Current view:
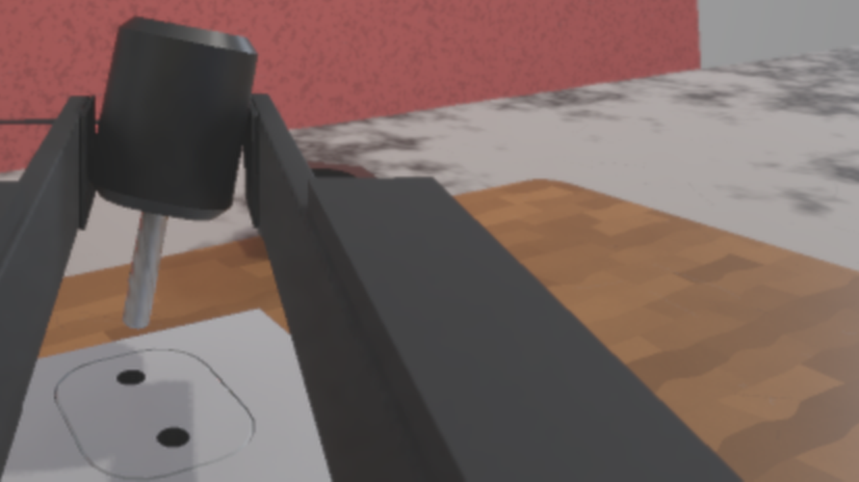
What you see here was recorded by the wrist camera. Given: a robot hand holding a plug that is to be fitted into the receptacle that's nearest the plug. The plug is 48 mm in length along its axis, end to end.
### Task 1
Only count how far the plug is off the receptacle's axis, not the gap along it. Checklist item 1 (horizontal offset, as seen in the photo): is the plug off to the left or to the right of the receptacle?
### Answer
Left
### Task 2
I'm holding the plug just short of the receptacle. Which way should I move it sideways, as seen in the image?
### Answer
Right.
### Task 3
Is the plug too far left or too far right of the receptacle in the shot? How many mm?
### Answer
Left, 2.2 mm
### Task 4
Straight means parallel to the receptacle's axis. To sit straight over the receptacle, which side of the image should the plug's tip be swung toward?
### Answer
Right
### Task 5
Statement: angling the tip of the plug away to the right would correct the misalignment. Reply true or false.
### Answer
true
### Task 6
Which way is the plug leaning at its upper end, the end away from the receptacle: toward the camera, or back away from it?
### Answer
Back away from it
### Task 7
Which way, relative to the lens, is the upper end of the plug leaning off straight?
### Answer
Away from the lens
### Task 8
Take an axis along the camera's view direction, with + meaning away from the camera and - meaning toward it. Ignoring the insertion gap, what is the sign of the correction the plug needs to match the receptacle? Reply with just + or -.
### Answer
-
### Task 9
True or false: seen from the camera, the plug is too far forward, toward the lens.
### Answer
False
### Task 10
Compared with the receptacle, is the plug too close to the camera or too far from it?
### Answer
Too far
